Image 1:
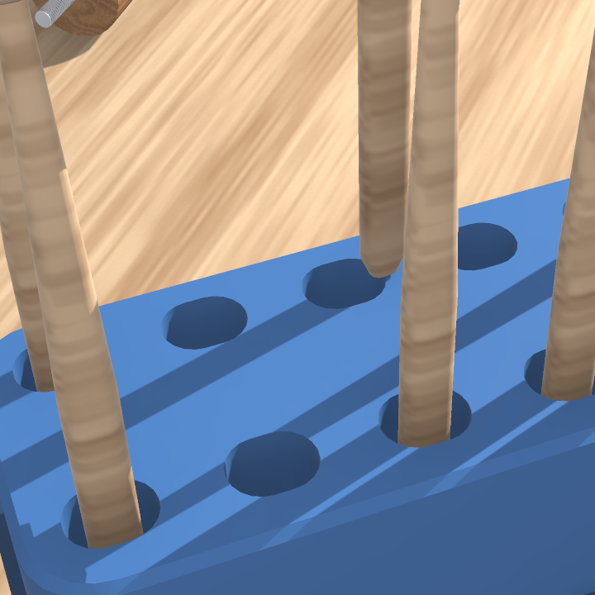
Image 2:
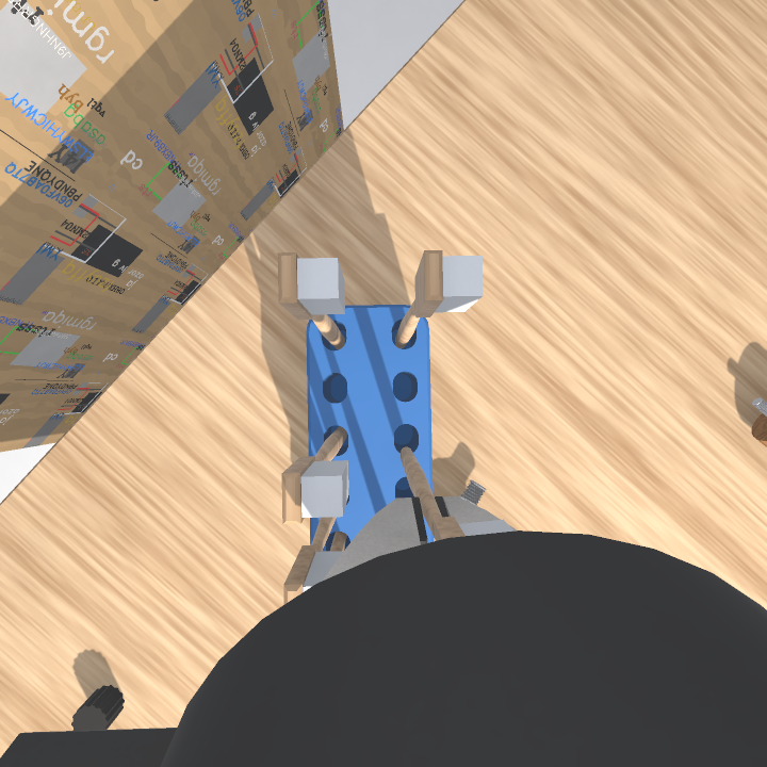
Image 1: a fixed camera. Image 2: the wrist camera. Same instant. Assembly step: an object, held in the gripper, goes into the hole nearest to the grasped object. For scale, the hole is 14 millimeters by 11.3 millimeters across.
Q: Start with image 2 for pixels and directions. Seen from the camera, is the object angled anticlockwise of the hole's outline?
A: Yes
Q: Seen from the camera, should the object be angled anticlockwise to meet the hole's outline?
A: No
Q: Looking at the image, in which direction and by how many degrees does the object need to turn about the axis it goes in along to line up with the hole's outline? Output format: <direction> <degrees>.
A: clockwise 4.4
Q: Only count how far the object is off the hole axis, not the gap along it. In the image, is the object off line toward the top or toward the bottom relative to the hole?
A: Toward the bottom
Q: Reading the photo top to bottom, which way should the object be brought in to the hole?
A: Toward the top
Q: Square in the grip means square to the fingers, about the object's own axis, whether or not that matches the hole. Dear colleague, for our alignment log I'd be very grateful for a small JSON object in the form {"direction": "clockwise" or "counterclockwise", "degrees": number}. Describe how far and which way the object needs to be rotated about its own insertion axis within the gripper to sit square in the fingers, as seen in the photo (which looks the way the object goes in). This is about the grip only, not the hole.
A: {"direction": "clockwise", "degrees": 4.4}
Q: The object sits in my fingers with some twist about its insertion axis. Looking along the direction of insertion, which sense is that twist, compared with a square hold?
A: Counterclockwise
